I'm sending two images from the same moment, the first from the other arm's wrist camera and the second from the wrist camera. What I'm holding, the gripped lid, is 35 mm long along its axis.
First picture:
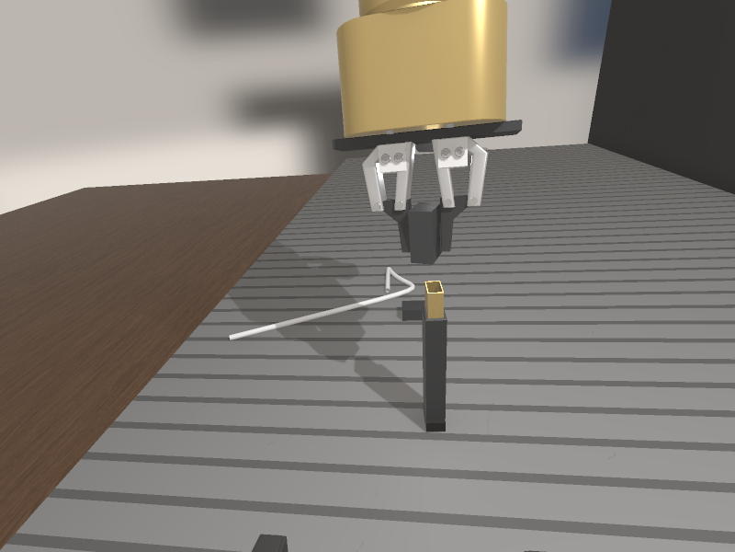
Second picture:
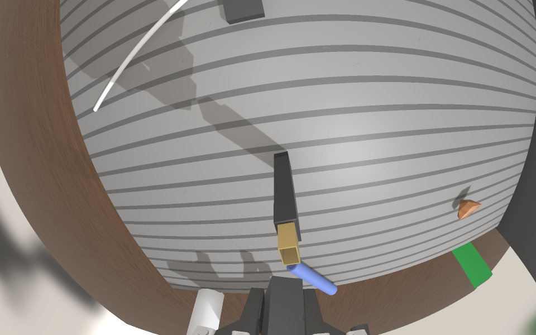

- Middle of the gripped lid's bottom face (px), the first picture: (426, 257)
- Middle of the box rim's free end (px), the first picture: (434, 286)
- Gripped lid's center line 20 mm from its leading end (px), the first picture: (425, 229)
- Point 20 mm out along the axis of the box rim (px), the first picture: (434, 260)
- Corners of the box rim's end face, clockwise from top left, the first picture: (424, 281), (440, 280), (443, 292), (427, 293)
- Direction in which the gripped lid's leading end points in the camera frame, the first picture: [0.10, 0.91, 0.40]
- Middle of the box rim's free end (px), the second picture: (289, 256)
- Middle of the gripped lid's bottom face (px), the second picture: (282, 287)
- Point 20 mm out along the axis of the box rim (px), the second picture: (291, 284)
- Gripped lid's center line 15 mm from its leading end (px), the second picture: (281, 313)
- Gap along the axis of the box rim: 22.0 mm
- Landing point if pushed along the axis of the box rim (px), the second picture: (281, 256)
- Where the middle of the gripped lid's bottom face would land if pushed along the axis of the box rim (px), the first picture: (427, 286)
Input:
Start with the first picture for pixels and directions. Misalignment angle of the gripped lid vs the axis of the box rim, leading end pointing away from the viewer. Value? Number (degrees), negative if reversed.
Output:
-2
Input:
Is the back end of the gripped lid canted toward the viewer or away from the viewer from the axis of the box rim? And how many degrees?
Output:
2° away
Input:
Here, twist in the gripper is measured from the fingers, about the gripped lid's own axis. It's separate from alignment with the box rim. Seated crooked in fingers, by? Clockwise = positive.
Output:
+12°
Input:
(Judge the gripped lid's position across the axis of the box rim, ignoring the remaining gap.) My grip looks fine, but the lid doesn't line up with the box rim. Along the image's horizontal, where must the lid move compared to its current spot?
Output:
To the right of it.
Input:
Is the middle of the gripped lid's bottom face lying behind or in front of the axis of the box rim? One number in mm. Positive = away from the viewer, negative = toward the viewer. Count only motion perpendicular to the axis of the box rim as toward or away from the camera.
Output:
0.8
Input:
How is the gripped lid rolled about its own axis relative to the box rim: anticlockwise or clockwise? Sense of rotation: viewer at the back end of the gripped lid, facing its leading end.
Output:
Clockwise
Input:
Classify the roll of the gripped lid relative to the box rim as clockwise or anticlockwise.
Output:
Clockwise
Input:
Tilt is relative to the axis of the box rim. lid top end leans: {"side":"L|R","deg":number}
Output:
{"side":"L","deg":2}
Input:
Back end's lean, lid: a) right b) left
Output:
b
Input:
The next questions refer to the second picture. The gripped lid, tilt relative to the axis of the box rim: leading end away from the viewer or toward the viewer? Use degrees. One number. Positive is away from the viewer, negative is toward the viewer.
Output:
2
